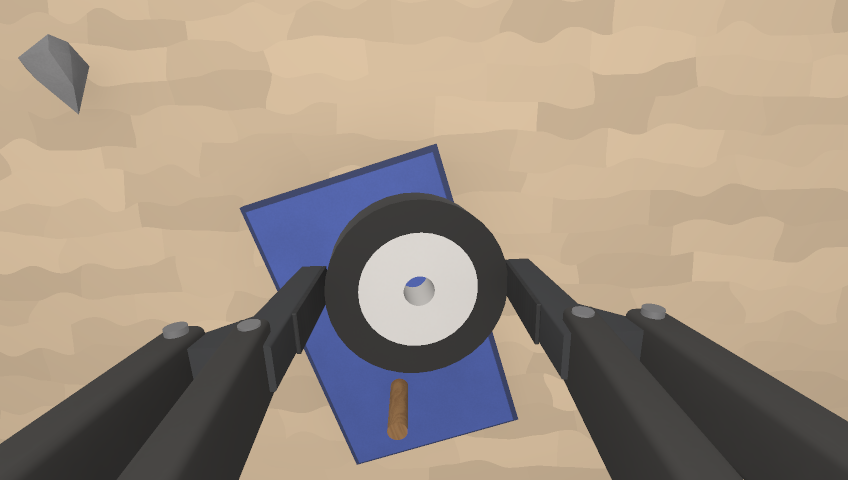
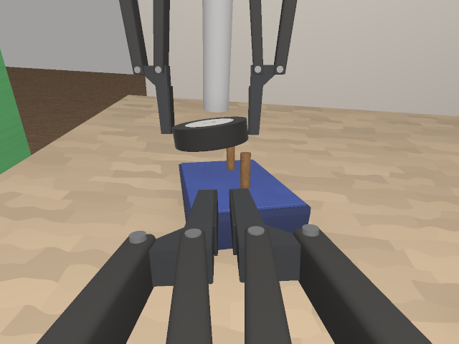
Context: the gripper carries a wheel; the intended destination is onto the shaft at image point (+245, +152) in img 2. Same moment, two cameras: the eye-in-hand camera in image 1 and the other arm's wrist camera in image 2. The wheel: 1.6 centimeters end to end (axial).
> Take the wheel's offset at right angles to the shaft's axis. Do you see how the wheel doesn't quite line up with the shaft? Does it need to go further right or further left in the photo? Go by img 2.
It needs to go further right.
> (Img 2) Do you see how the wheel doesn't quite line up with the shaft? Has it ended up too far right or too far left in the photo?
It's ended up too far left.
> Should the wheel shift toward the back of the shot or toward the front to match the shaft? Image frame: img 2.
Toward the back
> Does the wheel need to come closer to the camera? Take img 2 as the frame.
No.
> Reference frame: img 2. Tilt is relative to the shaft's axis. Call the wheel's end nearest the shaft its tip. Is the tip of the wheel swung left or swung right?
It's swung right.
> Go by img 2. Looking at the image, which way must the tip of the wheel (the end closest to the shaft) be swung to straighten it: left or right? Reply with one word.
left
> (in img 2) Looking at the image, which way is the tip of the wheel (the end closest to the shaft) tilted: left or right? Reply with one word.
right
